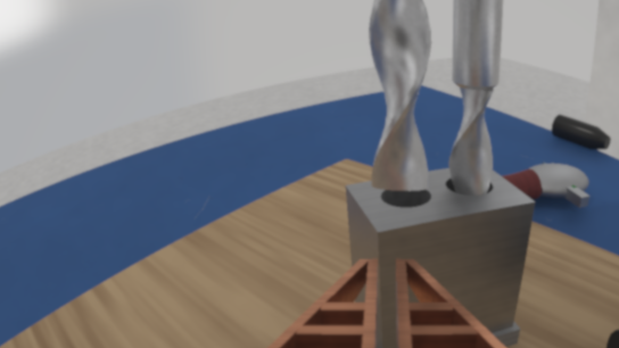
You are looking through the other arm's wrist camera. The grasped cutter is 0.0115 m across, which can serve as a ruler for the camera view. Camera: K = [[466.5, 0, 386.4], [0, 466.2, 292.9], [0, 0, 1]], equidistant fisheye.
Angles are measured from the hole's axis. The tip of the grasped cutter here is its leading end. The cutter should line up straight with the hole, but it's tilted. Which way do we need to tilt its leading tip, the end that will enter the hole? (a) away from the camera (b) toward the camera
a

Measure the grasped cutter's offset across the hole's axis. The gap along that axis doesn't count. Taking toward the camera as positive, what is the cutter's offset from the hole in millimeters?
21 mm

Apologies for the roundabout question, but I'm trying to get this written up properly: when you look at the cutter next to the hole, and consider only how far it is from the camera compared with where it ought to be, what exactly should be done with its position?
Move it farther from the camera

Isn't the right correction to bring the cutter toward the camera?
No

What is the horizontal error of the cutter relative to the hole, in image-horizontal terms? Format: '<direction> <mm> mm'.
left 1 mm

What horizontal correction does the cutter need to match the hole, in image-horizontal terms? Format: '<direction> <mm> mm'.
right 1 mm
